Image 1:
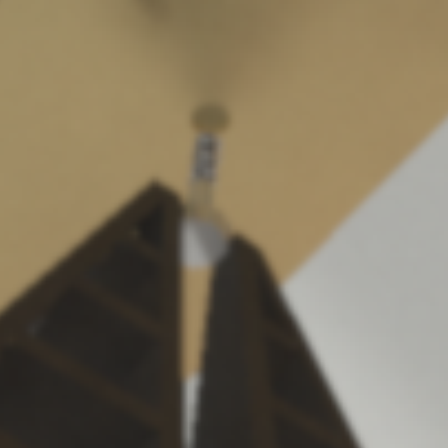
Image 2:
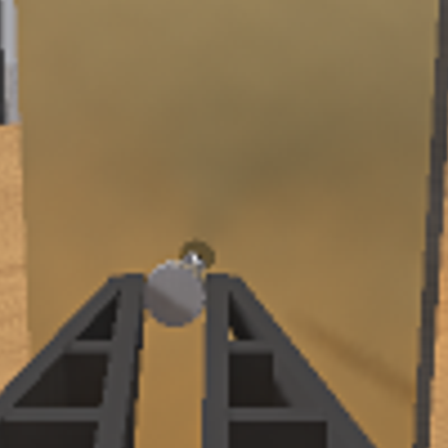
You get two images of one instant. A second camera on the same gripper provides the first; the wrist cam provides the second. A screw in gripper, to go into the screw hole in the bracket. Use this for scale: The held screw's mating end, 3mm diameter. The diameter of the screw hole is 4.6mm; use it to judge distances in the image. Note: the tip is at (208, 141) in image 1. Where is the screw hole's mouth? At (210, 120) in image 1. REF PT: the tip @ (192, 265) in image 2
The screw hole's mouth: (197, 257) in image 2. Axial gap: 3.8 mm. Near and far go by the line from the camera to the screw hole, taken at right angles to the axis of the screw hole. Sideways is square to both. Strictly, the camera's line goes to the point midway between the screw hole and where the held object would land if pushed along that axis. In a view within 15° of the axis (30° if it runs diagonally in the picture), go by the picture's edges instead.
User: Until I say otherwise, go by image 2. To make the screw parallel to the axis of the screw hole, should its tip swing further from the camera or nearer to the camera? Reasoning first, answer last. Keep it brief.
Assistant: If it were straight, the screw would be seen about 21° from end-on
It's seen about 14° from end-on
Its rear end leans 21 - 14 = 7° nearer to the camera, so its tip points further from the camera
So: nearer

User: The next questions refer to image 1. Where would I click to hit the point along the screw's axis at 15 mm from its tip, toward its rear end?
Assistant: (195, 232)

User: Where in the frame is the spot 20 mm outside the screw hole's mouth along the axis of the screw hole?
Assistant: (210, 227)

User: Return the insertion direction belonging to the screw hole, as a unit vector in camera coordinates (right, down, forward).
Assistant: [-0.02, -0.61, 0.80]

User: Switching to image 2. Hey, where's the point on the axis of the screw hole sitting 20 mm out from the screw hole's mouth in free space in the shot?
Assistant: (172, 316)

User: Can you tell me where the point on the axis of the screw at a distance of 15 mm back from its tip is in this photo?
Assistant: (175, 293)

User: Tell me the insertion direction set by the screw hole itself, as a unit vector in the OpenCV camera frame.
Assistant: [0.12, -0.33, 0.93]

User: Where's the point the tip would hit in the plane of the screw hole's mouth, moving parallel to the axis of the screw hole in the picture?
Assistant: (197, 255)

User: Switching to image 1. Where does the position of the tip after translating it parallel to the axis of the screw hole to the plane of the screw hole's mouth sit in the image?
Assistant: (208, 122)
